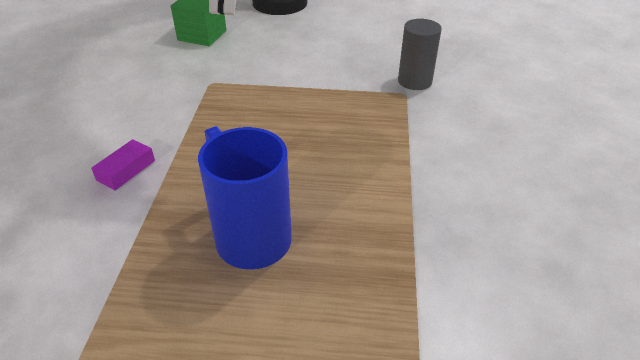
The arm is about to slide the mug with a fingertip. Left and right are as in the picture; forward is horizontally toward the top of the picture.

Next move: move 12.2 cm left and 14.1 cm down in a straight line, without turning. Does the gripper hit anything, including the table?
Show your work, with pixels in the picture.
Path of the gripper's tip: [221, 13] to [119, 145]
Height above the table: 16.9 cm to 2.7 cm
Nothing is in the way.
Answer: No
